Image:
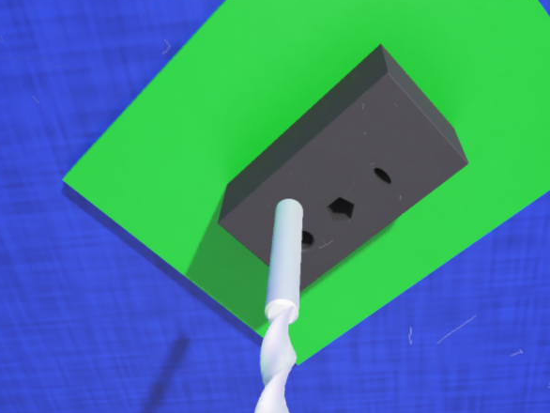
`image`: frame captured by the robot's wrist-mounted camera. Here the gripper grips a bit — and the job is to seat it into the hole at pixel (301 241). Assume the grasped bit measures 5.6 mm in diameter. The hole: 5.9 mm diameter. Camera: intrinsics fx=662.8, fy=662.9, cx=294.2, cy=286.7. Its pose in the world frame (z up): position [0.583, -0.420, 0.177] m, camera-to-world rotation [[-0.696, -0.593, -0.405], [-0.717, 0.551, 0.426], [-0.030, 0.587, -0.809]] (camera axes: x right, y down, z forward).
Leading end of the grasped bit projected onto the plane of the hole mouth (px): (293, 152)
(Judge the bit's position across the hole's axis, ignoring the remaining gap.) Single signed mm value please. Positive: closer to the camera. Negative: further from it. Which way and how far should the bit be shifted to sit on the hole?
-25
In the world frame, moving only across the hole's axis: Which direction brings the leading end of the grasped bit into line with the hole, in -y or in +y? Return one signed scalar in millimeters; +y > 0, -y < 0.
16
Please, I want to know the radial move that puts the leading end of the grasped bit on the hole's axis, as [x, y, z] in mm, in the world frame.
[-19.7, 16.0, 0.0]
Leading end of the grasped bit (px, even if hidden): (289, 209)
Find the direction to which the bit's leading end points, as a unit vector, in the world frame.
[0.00, 0.00, -1.00]
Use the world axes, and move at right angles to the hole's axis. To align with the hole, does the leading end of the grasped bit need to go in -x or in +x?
-x
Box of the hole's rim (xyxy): [291, 231, 312, 250]
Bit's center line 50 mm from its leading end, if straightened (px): (276, 376)
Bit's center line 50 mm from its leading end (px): (276, 376)
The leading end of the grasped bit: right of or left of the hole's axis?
Left
